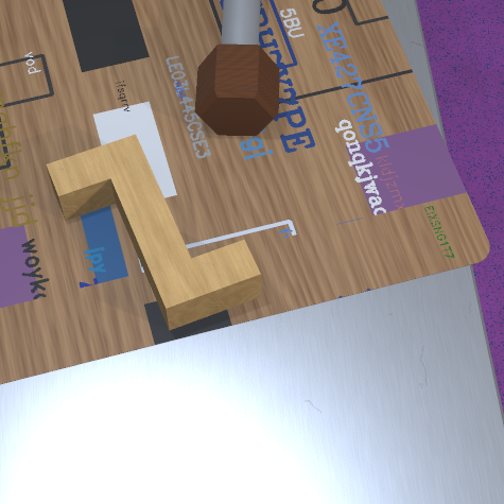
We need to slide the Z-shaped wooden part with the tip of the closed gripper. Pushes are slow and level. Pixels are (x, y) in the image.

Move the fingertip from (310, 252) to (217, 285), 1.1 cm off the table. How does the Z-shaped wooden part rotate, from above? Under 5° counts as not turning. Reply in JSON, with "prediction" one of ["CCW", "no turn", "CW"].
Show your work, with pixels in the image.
In the image, it goes mostly left.
The center of mass is at (152, 229).
The push's line passes below the center of mass.
Pushing left, below the center of mass, turns it clockwise.
Answer: {"prediction": "CW"}
